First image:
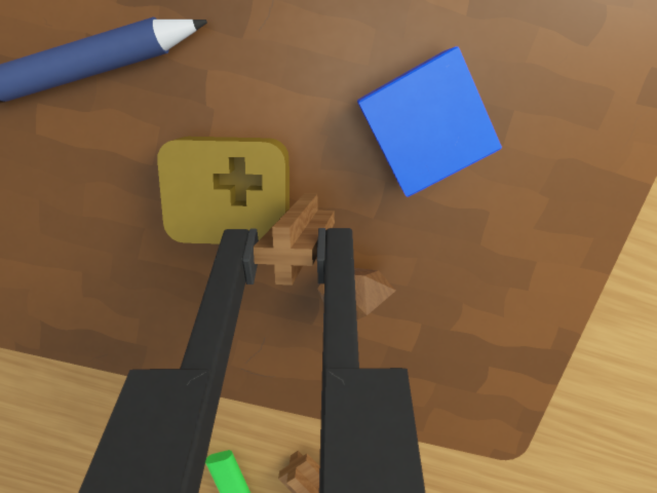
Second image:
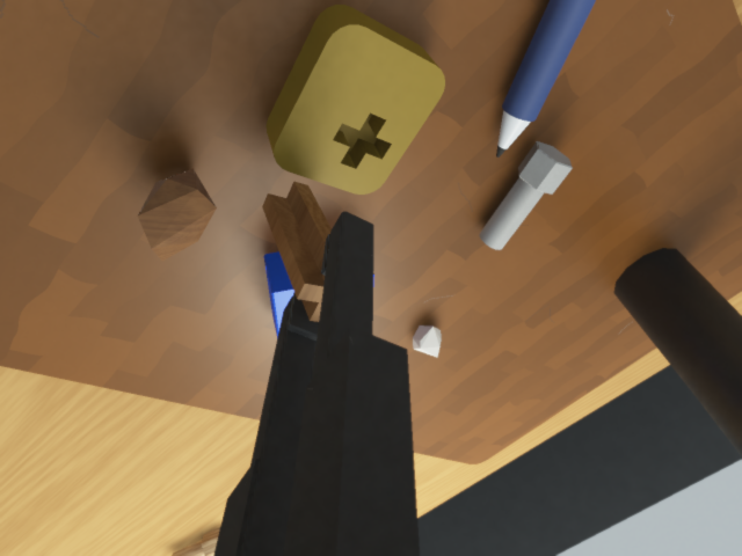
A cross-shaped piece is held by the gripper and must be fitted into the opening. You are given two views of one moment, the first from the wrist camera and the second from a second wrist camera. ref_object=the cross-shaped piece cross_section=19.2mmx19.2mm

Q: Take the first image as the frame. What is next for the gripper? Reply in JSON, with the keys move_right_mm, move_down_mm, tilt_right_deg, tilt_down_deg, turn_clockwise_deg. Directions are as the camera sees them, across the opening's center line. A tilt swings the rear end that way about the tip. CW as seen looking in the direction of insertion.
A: {"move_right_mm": -30.5, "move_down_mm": -13.7, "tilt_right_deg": 7, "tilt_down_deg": 0, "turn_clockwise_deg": 2}
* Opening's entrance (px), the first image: (237, 182)
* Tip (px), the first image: (311, 216)
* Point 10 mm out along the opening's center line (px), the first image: (232, 186)
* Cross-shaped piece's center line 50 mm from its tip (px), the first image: (282, 256)
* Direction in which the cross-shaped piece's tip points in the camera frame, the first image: [0.15, -0.31, 0.94]
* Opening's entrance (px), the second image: (362, 142)
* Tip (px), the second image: (290, 206)
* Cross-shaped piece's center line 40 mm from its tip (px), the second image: (321, 275)
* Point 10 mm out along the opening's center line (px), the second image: (371, 158)
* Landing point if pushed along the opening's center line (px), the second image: (289, 201)
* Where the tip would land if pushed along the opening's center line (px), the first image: (311, 214)
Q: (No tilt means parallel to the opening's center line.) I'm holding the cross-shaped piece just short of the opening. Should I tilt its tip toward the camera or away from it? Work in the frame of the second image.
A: Toward the camera.
